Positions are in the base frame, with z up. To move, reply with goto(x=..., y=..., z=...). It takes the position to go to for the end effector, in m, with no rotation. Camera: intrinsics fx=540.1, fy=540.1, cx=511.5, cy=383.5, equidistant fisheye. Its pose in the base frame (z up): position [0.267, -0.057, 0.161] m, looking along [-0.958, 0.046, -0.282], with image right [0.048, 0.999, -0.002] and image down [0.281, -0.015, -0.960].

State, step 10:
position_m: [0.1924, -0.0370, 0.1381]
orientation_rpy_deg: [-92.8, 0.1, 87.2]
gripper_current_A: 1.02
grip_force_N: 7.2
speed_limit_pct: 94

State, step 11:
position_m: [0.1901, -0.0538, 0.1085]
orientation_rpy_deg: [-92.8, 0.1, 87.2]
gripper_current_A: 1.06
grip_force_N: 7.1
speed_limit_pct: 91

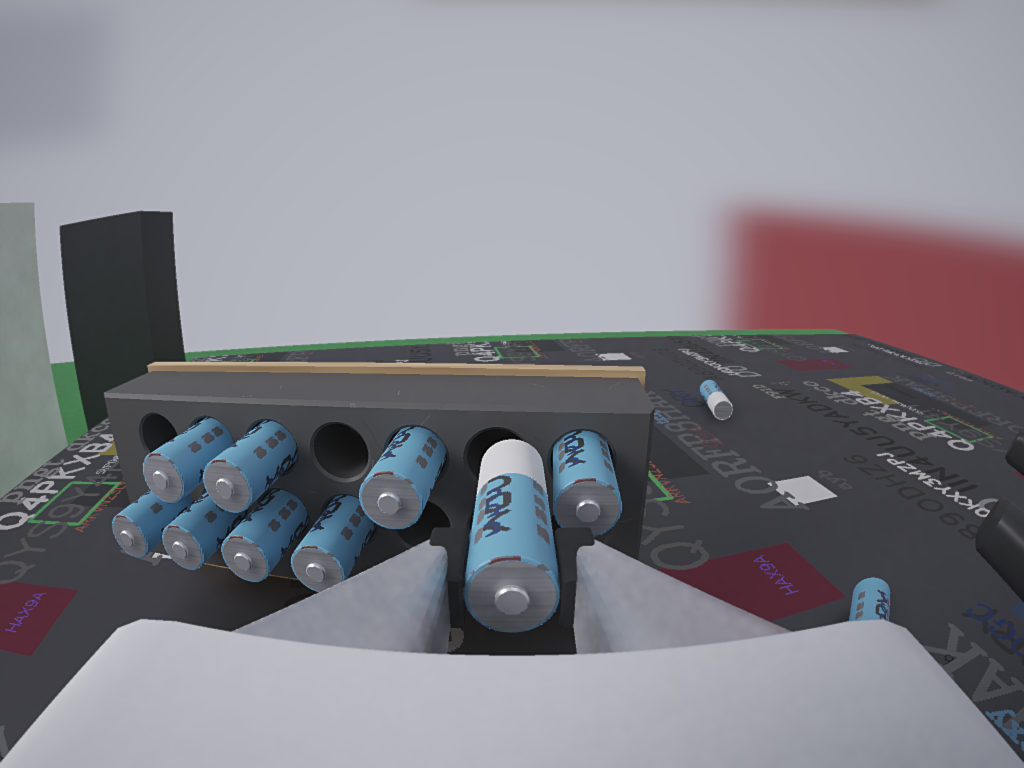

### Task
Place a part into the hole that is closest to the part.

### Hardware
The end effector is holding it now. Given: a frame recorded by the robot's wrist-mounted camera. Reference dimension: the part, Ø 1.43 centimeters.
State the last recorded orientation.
[-92.8, 0.1, 87.2]
